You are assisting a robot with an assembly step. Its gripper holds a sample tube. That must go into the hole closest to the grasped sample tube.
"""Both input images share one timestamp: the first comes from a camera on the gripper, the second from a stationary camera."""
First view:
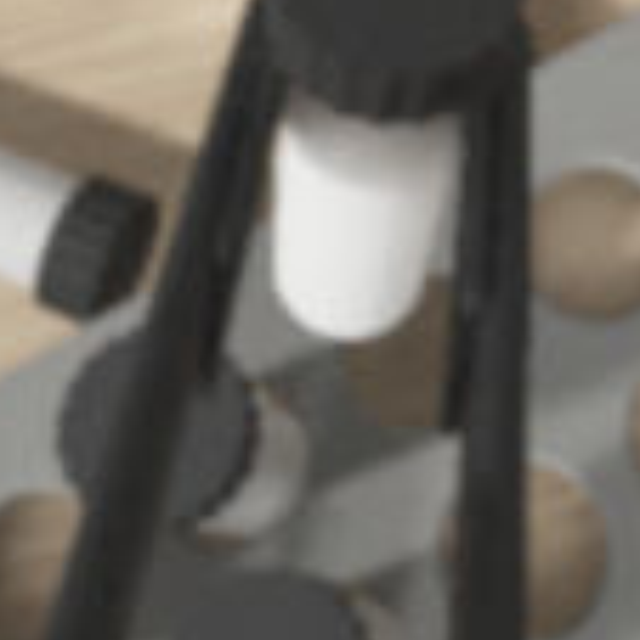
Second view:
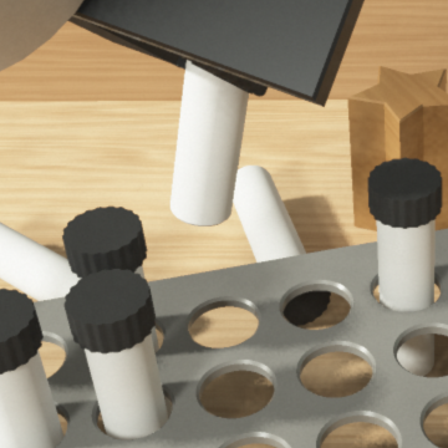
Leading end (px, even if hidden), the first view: [350, 264]
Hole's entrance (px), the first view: [416, 345]
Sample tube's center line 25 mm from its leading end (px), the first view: [364, 181]
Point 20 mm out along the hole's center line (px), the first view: [399, 320]
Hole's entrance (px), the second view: [223, 321]
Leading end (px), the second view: [200, 211]
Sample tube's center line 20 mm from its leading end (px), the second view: [208, 149]
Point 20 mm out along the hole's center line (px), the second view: [215, 269]
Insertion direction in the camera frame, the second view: [0.02, 0.80, 0.60]
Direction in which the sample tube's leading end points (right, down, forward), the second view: [-0.20, 0.83, 0.52]
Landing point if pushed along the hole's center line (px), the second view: [216, 311]
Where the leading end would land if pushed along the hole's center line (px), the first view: [390, 318]
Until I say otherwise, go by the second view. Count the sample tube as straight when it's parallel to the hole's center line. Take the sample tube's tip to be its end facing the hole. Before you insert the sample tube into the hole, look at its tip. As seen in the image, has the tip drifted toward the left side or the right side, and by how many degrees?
The left side, 13.5 degrees
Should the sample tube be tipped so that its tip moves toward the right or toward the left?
Its tip should move toward the right.
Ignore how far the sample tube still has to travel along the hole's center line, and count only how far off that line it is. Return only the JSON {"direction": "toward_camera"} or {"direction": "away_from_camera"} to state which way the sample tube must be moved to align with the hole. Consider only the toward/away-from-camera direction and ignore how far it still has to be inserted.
{"direction": "toward_camera"}
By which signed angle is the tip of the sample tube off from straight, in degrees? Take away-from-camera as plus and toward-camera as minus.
-2.2°
